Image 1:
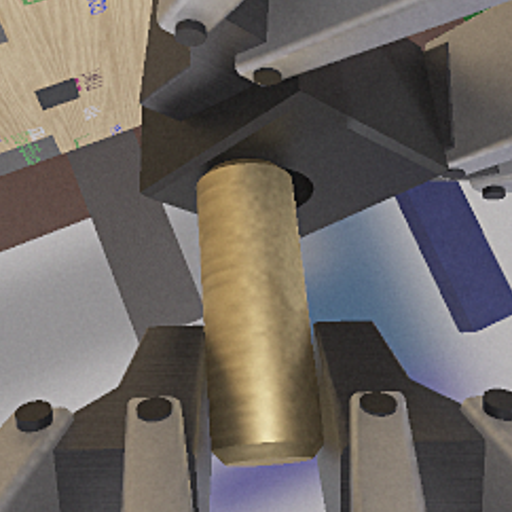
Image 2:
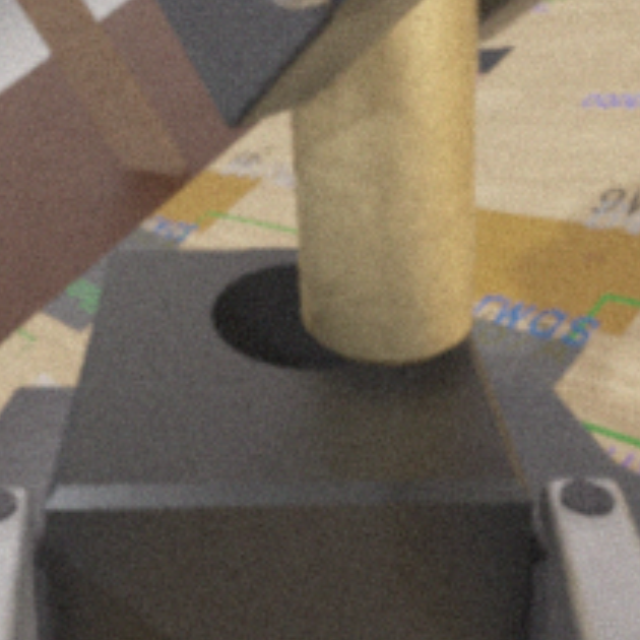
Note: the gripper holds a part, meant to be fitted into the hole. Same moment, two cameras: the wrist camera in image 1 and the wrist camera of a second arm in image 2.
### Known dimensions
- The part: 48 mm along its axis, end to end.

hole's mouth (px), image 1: [258, 193]
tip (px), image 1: [243, 175]
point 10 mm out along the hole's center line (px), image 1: [261, 241]
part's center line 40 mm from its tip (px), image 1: [264, 405]
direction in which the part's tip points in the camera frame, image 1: [-0.07, -0.89, 0.46]
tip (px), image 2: [387, 327]
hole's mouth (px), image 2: [309, 311]
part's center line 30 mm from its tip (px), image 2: [379, 48]
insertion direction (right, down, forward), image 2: [0.03, 0.92, 0.38]
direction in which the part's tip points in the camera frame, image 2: [0.08, 0.92, 0.37]
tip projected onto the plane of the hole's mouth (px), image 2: [387, 331]
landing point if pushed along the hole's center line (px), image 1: [243, 173]
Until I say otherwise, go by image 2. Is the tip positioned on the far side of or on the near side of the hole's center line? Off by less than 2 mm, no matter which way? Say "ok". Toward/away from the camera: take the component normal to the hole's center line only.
near side
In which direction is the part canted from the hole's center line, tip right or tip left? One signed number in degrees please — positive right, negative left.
3
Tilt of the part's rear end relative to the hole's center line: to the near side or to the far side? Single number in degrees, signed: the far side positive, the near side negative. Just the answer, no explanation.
0
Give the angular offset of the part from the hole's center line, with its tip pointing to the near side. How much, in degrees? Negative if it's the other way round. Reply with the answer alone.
0
